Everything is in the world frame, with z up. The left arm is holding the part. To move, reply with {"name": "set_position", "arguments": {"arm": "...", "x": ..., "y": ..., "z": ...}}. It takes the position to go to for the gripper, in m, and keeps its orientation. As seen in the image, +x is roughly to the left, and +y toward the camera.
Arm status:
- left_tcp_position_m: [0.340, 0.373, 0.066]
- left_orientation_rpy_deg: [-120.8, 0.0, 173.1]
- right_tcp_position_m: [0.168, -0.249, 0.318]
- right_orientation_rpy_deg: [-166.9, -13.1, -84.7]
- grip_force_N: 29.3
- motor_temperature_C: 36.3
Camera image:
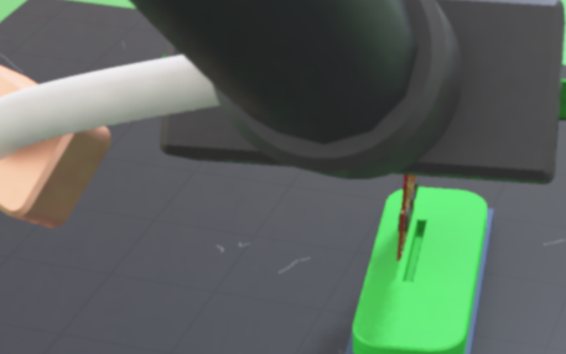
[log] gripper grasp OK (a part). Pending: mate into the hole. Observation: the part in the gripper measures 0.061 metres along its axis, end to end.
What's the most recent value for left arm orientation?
[-120.8, 0.0, 173.1]
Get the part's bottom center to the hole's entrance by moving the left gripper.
{"name": "set_position", "arguments": {"arm": "left", "x": 0.336, "y": 0.377, "z": 0.062}}
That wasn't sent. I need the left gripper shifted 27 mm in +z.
{"name": "set_position", "arguments": {"arm": "left", "x": 0.340, "y": 0.373, "z": 0.093}}
